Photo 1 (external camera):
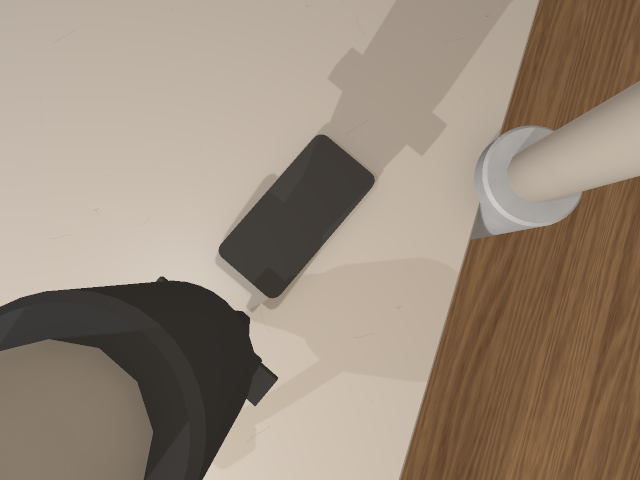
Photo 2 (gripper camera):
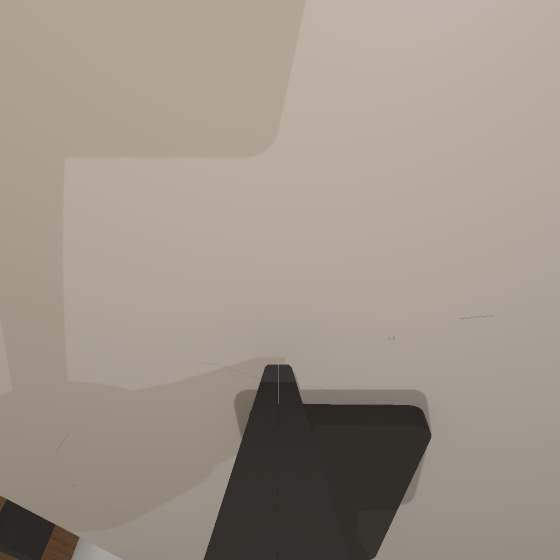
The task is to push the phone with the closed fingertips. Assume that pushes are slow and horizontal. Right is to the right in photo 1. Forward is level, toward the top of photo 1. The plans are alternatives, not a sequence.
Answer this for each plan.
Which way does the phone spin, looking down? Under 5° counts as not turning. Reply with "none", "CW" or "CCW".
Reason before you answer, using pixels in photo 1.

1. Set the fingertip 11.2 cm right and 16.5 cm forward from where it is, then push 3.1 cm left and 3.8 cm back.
Center of mass: (297, 215)
Path: (370, 133) to (336, 174)
Looking along the push, its line passes 0.4 cm left of the center of mass.
That leaves almost no lever to turn it.
Answer: none

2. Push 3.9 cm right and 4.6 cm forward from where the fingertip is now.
Center of mass: (297, 215)
Path: (245, 316) to (289, 263)
Looking along the push, its line passes 2.3 cm right of the center of mass.
Pushing on the right turns it counterclockwise.
Answer: CCW

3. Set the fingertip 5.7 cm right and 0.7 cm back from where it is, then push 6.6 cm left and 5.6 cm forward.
Center of mass: (297, 215)
Path: (309, 324) to (236, 260)
Looking along the push, its line passes 6.6 cm left of the center of mass.
Pushing on the left turns it clockwise.
Answer: CW

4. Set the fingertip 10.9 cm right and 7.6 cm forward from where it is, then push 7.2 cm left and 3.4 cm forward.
Center of mass: (297, 215)
Path: (367, 229) to (287, 192)
Looking along the push, its line passes 1.5 cm right of the center of mass.
Pushing on the right turns it counterclockwise.
Answer: CCW

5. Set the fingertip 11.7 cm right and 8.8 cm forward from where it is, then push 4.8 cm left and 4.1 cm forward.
Center of mass: (297, 215)
Path: (376, 216) to (323, 172)
Looking along the push, its line passes 4.5 cm right of the center of mass.
Pushing on the right turns it counterclockwise.
Answer: CCW

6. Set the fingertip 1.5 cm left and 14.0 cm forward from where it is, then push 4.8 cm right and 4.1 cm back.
Center of mass: (297, 215)
Path: (230, 159) to (283, 204)
Looking along the push, its line passes 0.1 cm right of the center of mass.
That leaves almost no lever to turn it.
Answer: none
